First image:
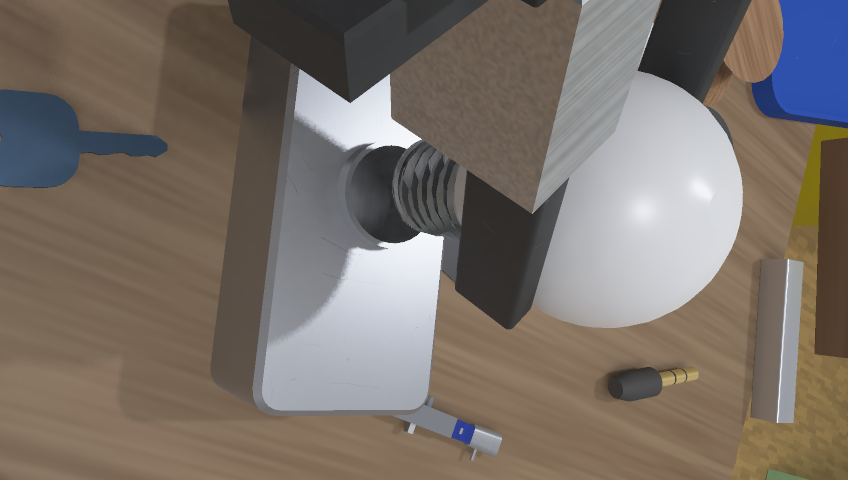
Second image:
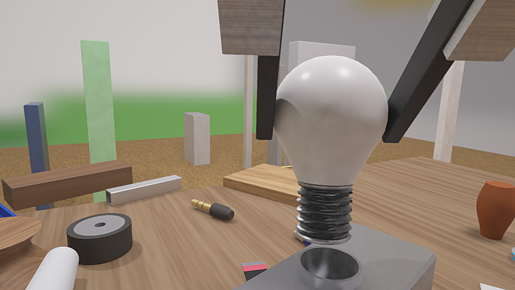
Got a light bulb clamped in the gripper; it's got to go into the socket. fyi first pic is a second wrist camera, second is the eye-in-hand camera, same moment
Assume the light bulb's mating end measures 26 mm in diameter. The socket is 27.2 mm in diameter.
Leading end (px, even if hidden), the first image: (429, 185)
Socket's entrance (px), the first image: (394, 194)
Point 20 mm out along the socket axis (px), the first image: (433, 189)
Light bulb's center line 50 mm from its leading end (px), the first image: (576, 197)
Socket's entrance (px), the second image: (329, 262)
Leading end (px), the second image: (322, 235)
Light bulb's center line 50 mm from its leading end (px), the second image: (327, 128)
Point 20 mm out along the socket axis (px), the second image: (331, 222)
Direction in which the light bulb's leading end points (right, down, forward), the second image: [-0.03, 1.00, 0.05]
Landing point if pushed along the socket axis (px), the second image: (320, 261)
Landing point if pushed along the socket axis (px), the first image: (404, 189)
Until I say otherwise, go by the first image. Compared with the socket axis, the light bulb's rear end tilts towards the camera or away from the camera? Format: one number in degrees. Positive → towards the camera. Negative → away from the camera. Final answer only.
-4
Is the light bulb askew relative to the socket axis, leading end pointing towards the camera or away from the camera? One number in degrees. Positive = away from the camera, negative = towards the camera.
-4
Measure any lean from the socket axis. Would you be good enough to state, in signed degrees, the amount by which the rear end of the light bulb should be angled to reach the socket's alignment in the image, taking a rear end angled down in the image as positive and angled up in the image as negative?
-8°
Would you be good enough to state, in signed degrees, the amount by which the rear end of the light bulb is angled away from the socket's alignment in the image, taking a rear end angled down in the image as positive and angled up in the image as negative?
+8°
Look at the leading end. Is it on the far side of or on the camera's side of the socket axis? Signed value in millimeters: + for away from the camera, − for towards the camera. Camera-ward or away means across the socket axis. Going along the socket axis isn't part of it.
+3.6
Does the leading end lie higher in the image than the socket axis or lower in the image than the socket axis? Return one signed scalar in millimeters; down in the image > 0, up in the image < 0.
-1.1
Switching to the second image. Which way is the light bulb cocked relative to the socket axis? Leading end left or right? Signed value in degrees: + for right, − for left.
+1
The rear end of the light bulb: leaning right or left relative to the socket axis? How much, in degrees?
Left, 1°
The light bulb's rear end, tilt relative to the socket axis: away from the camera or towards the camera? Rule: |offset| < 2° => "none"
Away
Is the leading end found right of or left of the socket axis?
Left
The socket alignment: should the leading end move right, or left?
Right
